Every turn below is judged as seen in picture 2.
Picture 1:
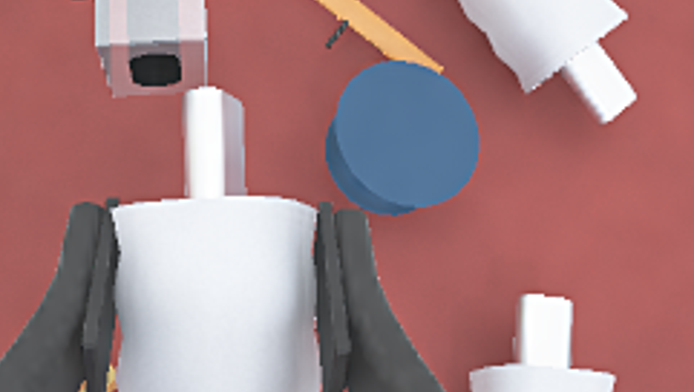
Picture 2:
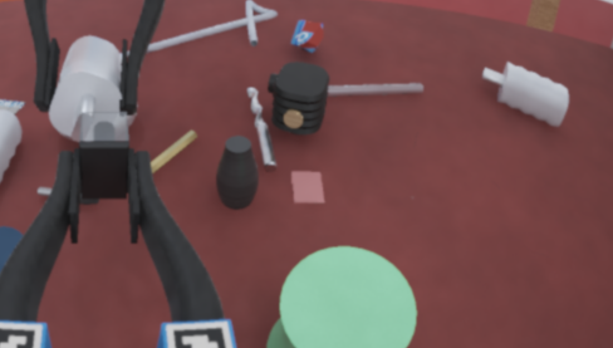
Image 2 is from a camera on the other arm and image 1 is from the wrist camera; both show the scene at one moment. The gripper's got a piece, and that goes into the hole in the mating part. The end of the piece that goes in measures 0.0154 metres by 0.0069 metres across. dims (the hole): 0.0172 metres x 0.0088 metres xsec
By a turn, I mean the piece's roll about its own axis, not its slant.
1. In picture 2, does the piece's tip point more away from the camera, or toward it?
toward
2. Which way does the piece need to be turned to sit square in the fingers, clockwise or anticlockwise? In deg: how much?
anticlockwise, 21°
